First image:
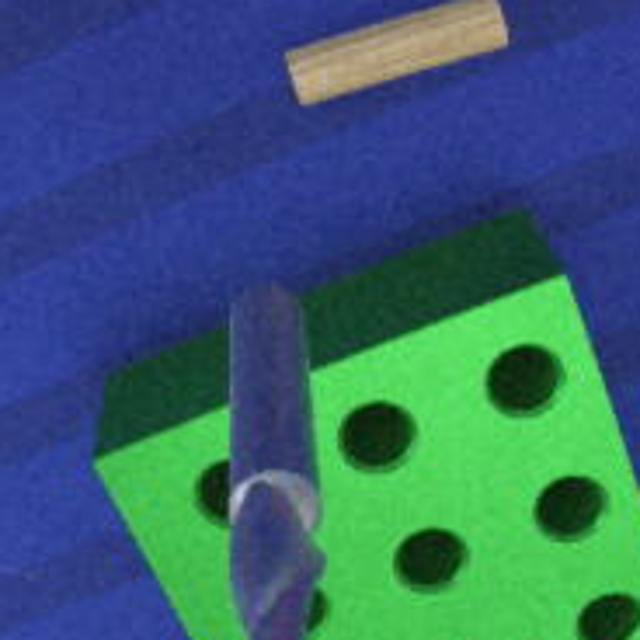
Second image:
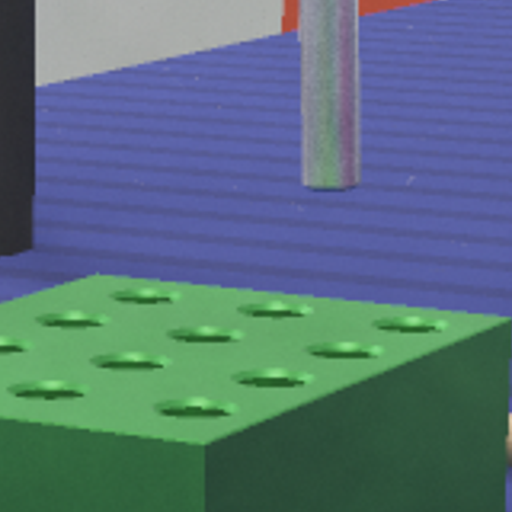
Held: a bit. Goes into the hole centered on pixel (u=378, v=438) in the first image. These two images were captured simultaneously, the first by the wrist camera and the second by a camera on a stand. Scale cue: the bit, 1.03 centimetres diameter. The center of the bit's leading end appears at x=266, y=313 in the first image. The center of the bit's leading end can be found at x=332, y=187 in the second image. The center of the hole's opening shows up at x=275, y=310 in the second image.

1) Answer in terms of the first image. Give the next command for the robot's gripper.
Swing the bit's back end 3° towards the camera, pivoting on its leading end. Shift the bit 13.7 mm right and 30.0 mm away from the camera. Then push it straight in.
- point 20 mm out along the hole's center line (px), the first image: x=390, y=498
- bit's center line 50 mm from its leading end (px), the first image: x=275, y=504
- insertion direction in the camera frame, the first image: [0.00, -0.54, 0.84]
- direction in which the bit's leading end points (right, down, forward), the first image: [0.00, -0.59, 0.81]
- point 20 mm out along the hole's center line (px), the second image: x=277, y=193
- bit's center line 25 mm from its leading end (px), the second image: x=329, y=47
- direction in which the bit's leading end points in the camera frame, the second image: [0.05, 0.95, 0.30]
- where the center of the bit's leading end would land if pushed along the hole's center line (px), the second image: x=329, y=278
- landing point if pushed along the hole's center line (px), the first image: x=264, y=275
